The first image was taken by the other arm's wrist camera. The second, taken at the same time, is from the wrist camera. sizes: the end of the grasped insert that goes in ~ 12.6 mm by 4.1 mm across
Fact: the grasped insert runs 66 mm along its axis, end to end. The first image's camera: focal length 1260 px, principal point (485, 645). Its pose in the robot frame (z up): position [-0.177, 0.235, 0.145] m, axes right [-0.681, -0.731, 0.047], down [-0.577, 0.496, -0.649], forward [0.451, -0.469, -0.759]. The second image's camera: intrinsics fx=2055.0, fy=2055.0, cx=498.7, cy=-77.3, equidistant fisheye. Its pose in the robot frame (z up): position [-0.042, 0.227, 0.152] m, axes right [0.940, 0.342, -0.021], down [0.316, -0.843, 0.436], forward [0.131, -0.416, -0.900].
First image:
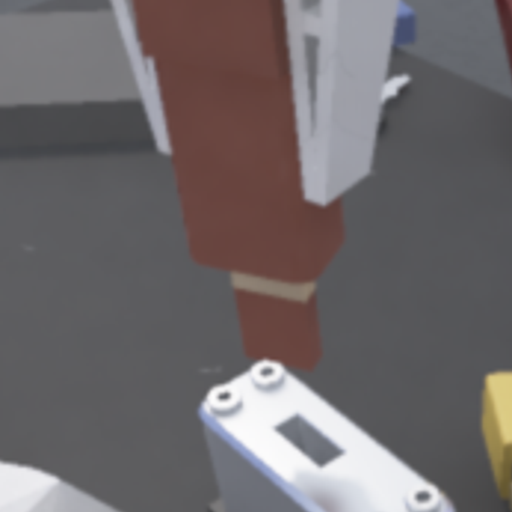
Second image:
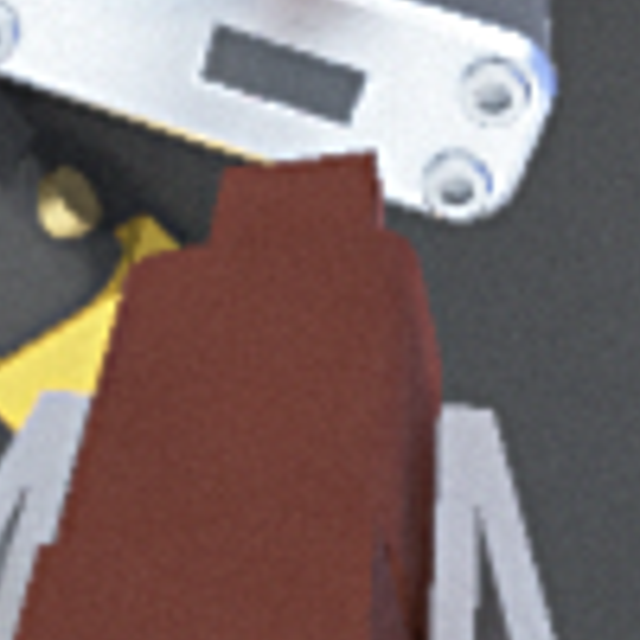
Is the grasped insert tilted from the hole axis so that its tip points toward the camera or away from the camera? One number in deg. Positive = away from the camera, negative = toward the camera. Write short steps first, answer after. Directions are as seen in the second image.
Tip at (304, 178)
50 mm back along its center line: (245, 601)
If it were straight, that would be at (242, 571)
The difference has a component of 29.8 px away from the camera
At about 12.36 px/mm, that's 29.8 / 12.36 = 2.4 mm
Its rear end leans asin(2.4 / 50) = 3° that way, so its tip points toward the camera
So: -3

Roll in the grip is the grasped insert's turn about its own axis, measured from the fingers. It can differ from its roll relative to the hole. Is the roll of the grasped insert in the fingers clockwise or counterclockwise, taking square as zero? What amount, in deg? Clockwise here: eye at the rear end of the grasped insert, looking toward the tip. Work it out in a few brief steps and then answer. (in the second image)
Across its tip, its midline runs from (233, 187) to (377, 168)
Square in the fingers, that would run from (231, 175) to (378, 180)
So it's rolled about 11° counterclockwise
So: Counterclockwise, 11 degrees

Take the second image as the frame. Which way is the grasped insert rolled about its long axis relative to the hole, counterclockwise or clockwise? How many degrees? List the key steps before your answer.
Across its tip, its midline runs from (233, 187) to (377, 168)
Matched to the hole, that would run from (234, 156) to (374, 199)
So it's rolled about 29° counterclockwise
So: Counterclockwise, 29 degrees

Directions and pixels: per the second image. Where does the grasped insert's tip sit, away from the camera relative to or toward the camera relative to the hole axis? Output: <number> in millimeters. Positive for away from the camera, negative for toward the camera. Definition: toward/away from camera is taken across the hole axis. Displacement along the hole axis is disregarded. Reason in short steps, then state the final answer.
The second image: tip at (304, 178), hole at (282, 77)
The first image: tip at (283, 358), hole at (308, 439)
Let g be the gap along the axis, d the offset away from the second image's camera, and s the offset to the right in the second image
s ≈ 3.4 mm
In the second image it looks 7.6 mm out along the axis: 0.44 g + 0.9 d - 0.02 s = 7.6
In the first image it looks 14.0 mm out along the axis: 0.73 g + 0.43 d + 0.52 s = 14.0
Solving: g = 16.5 mm, d = 0.5 mm
So: 0.5
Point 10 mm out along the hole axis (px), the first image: (301, 396)
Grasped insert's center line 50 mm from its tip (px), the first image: (243, 65)
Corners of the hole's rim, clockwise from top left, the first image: (271, 427), (297, 412), (346, 451), (320, 468)
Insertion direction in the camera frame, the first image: [0.01, 0.61, 0.80]
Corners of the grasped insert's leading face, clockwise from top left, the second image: (228, 167), (372, 148), (381, 188), (238, 207)
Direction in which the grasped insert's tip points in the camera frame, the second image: [-0.01, -0.41, 0.91]
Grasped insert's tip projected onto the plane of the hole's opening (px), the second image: (319, 88)
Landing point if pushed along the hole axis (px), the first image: (296, 430)
